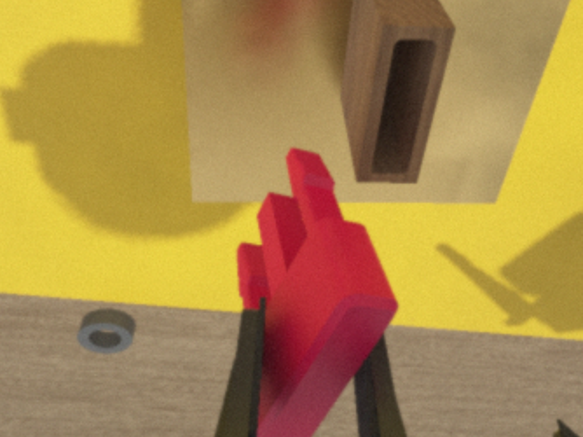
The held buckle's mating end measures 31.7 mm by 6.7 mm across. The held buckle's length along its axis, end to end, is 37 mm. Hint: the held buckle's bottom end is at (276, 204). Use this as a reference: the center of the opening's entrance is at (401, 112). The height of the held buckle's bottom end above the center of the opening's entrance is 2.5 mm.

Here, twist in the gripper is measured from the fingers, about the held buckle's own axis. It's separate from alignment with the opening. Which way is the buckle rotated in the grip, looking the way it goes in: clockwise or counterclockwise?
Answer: clockwise
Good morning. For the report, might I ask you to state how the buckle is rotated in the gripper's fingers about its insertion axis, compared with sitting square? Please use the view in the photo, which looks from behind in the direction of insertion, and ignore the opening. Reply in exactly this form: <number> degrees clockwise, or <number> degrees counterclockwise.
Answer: 22 degrees clockwise
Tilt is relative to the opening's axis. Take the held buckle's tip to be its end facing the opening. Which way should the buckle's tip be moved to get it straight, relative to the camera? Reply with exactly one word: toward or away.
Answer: toward
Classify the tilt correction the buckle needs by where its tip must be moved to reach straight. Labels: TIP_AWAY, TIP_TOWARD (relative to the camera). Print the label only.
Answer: TIP_TOWARD
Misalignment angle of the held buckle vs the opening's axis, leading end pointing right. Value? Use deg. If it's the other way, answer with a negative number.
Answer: -10
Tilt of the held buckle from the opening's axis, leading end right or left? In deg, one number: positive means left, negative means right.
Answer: 10
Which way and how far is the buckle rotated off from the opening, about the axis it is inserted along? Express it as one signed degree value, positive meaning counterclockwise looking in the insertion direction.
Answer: -22°
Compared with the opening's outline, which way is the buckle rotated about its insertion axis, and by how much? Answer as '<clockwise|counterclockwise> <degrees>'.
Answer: clockwise 22
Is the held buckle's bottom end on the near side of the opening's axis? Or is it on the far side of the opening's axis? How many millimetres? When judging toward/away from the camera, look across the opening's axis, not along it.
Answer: Far side, 17.5 mm
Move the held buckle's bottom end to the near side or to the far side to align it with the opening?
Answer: Near side
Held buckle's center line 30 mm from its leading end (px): (309, 343)
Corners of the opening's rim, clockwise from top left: (395, 38), (438, 40), (407, 174), (370, 173)
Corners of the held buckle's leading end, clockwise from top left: (291, 146), (320, 154), (263, 257), (235, 252)
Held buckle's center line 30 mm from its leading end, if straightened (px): (278, 357)
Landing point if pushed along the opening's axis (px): (276, 195)
